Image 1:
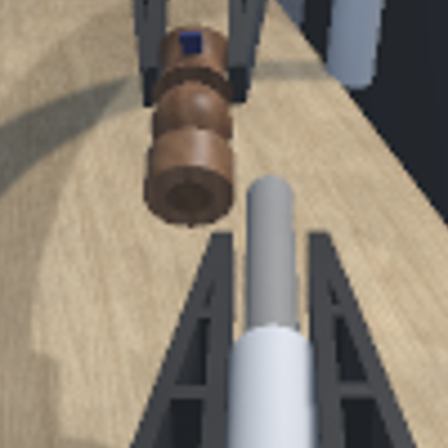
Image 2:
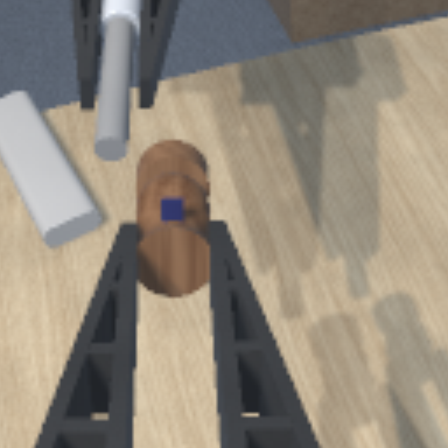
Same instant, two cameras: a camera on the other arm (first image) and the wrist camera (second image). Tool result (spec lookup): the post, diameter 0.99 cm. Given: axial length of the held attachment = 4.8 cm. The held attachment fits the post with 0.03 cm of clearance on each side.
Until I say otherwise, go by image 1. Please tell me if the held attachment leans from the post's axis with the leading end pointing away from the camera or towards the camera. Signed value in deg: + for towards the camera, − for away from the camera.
-19
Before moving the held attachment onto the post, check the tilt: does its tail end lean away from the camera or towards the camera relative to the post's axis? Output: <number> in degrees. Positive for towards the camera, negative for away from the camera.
19
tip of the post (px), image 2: [111, 149]
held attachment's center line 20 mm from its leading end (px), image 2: [172, 205]
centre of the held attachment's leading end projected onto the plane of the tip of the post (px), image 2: [172, 157]
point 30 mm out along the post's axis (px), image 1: [269, 135]
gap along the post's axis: 5.6 mm
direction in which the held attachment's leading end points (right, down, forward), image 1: [0.02, 0.77, -0.64]
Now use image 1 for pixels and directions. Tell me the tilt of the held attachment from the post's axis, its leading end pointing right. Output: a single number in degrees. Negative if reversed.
2
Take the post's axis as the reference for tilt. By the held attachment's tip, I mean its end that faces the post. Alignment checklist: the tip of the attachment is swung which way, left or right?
right
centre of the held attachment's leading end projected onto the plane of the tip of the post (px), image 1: [187, 210]
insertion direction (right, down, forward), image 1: [0.00, 0.52, -0.85]
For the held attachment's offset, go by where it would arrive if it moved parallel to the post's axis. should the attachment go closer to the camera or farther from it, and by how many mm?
closer to the camera, 4.8 mm
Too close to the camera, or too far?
Too far.
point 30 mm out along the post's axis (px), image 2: [105, 229]
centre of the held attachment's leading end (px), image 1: [189, 198]
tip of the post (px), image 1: [269, 195]
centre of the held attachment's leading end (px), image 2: [172, 171]
